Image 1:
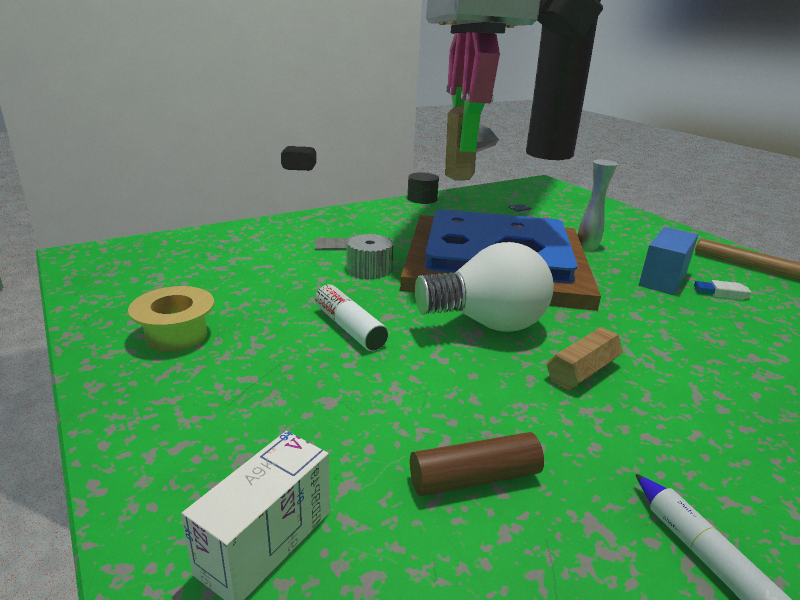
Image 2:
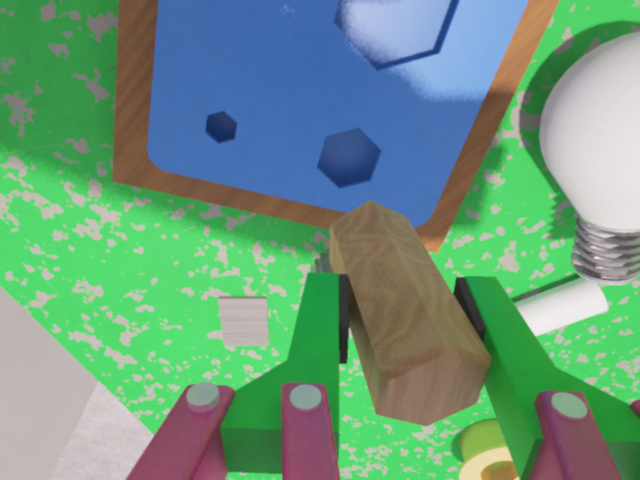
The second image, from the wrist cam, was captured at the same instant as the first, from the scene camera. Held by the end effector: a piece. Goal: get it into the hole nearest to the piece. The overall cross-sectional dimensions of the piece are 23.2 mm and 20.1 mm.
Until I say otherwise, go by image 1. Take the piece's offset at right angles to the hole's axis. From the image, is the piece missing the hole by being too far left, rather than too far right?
Yes
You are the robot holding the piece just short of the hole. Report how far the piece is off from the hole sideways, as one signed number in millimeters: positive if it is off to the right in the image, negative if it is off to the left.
-1 mm
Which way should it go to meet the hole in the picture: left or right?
Right
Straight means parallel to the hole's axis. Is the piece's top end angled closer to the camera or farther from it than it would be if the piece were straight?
It's angled closer to the camera.
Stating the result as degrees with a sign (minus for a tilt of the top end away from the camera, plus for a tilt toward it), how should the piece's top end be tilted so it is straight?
-8°
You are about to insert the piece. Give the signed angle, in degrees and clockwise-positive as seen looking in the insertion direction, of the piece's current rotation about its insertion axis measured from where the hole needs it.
-15°
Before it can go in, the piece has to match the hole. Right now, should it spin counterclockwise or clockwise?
clockwise
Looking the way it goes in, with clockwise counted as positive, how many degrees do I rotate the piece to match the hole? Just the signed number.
+15
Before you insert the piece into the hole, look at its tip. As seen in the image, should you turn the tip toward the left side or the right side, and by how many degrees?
The left side, 2 degrees
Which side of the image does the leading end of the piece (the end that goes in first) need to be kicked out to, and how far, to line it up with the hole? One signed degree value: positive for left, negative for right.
2°
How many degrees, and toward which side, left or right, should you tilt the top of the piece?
2 degrees, right
